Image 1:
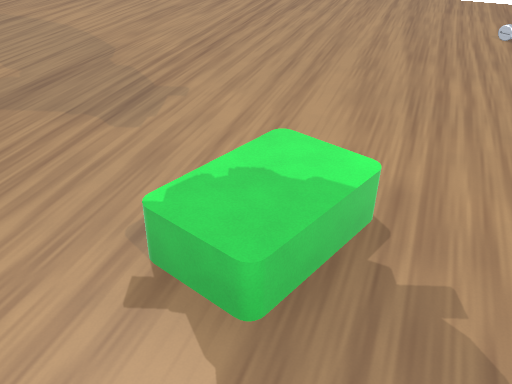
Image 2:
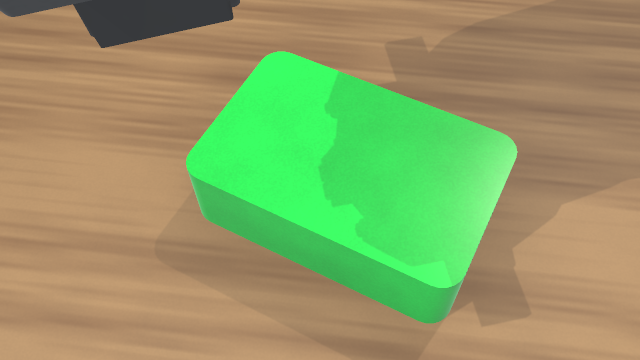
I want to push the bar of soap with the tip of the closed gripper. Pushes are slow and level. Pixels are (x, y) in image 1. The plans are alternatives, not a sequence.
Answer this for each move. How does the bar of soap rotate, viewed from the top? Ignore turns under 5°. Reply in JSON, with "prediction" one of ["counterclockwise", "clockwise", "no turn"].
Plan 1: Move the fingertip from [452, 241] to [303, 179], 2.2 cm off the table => {"prediction": "counterclockwise"}
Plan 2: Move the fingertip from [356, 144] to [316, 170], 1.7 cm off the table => {"prediction": "no turn"}
